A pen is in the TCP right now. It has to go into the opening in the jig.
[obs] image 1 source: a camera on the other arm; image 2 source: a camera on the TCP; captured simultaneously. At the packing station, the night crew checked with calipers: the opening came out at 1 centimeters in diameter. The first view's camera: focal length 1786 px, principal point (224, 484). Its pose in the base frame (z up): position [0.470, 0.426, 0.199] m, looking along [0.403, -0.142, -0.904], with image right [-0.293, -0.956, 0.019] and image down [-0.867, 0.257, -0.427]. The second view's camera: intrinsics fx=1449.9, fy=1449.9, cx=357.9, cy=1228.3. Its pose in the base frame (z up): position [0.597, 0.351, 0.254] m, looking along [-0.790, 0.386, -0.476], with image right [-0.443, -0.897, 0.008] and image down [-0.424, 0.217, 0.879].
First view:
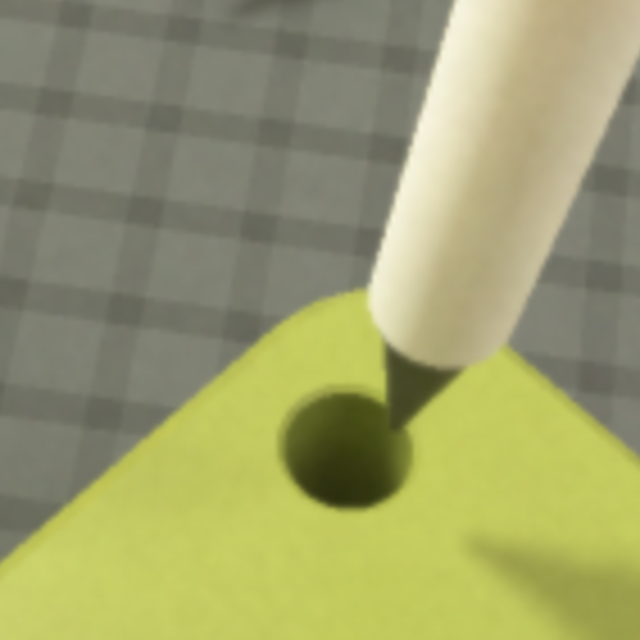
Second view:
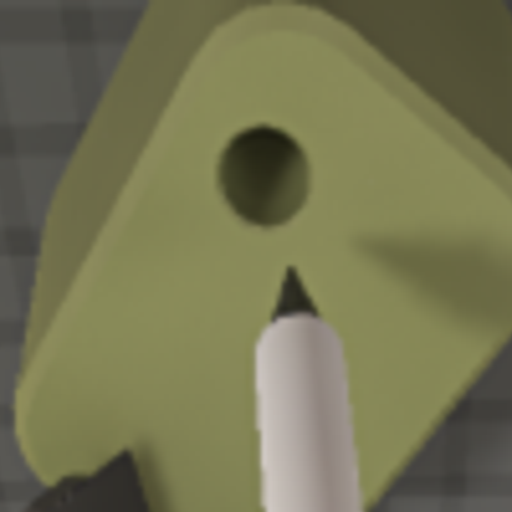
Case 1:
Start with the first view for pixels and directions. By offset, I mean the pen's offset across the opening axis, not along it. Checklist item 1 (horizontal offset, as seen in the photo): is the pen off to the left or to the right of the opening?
Right
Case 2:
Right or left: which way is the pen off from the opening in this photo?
It's off to the right.
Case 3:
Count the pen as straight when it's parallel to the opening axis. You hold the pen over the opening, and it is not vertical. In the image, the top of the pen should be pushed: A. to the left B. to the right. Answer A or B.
A
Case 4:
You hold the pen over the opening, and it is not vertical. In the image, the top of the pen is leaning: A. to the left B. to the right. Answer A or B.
B
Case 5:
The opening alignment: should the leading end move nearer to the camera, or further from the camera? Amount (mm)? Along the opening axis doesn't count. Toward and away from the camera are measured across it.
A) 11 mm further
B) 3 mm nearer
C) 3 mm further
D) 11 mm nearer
C
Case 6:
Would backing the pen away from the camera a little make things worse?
No
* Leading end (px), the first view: (395, 426)
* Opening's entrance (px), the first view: (349, 447)
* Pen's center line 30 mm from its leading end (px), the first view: (490, 175)
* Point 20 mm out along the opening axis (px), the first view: (373, 311)
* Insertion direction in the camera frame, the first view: [-0.02, 0.43, 0.90]
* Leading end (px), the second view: (291, 270)
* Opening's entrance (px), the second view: (265, 180)
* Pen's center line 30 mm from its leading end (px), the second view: (306, 439)
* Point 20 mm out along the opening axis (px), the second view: (261, 284)
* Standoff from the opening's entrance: 11 mm
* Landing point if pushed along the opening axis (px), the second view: (292, 214)
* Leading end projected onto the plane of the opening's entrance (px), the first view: (380, 493)
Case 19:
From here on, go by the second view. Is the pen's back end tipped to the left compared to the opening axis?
No
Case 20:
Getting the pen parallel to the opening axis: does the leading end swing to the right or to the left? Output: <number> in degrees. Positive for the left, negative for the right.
-4
